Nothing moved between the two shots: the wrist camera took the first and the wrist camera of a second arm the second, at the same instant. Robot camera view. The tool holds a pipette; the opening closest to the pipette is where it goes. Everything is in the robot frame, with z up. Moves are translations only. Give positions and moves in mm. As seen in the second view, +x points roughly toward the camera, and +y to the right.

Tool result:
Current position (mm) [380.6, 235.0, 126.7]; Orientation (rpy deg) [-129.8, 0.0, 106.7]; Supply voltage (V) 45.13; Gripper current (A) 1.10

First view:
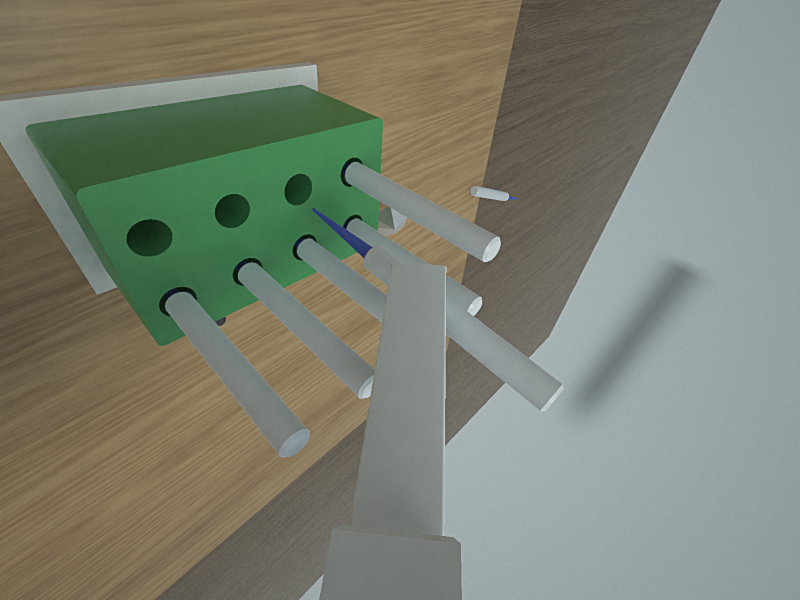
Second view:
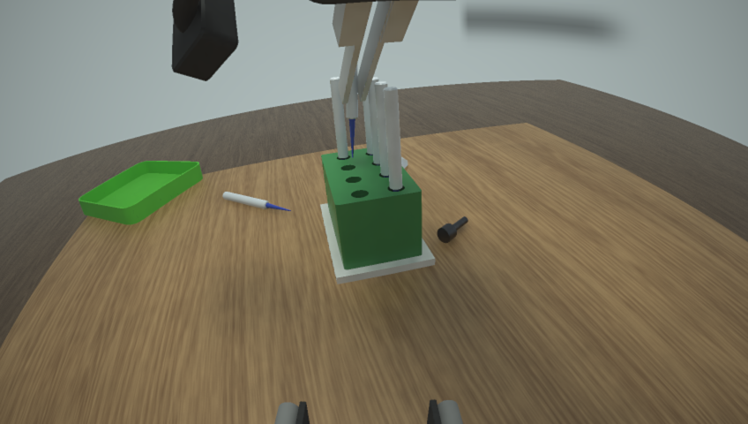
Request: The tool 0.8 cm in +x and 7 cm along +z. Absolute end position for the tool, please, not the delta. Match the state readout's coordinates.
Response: [388.6, 235.0, 196.7]
